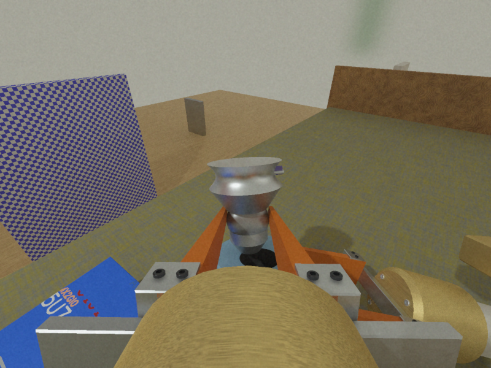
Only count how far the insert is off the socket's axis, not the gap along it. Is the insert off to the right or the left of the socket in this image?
The left
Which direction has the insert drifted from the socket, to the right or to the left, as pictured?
It has drifted to the left.
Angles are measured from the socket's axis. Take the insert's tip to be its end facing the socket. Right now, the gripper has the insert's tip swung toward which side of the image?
Right
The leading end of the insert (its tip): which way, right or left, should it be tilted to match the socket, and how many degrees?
Left, 4°
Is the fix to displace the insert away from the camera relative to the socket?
No
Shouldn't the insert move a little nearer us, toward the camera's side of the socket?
Yes
